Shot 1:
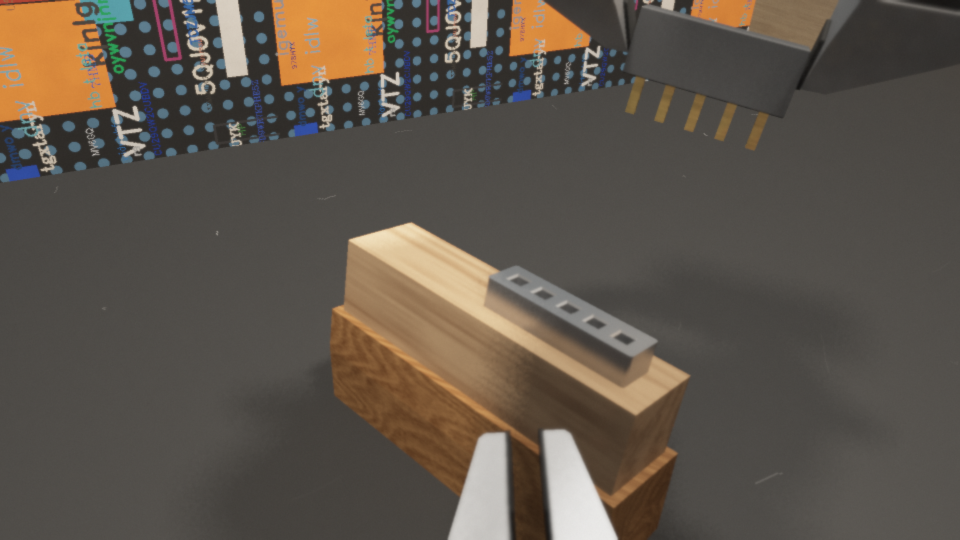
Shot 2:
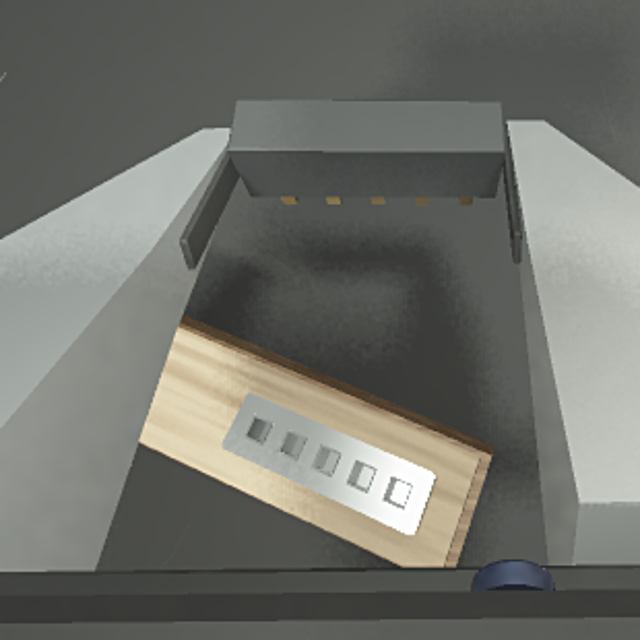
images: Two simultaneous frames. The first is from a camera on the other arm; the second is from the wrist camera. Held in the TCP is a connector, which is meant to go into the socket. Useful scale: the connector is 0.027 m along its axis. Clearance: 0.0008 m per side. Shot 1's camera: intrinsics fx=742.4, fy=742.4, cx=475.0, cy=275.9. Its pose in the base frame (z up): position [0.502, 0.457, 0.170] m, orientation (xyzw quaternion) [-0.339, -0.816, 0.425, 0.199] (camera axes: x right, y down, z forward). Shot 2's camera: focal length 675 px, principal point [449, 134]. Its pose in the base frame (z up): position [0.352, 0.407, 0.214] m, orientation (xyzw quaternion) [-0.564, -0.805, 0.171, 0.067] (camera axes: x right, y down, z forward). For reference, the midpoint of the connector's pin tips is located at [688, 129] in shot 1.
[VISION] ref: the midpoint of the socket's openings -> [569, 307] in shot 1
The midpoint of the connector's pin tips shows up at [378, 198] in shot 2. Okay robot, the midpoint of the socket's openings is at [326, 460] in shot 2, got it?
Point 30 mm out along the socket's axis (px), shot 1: [596, 192]
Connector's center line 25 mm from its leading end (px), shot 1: [723, 32]
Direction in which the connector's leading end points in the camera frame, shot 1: [-0.21, 0.87, 0.45]
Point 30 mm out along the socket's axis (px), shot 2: [292, 450]
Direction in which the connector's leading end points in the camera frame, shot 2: [-0.03, 0.50, 0.86]
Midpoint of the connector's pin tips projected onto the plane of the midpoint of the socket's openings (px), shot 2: [398, 263]
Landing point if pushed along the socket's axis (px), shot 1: [651, 260]
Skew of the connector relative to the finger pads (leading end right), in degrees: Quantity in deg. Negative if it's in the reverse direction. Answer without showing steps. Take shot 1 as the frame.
-4
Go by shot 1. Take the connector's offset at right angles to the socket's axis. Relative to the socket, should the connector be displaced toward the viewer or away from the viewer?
Toward the viewer
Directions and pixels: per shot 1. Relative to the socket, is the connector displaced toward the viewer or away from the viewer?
Away from the viewer
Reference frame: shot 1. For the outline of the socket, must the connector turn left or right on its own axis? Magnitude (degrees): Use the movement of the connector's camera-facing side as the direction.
Left, 22°
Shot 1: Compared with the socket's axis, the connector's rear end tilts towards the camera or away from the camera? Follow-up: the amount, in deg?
Away, 1°
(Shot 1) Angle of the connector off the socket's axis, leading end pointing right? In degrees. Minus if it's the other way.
-4
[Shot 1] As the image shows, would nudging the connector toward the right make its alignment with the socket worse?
Yes
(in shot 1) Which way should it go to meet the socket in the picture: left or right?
Left
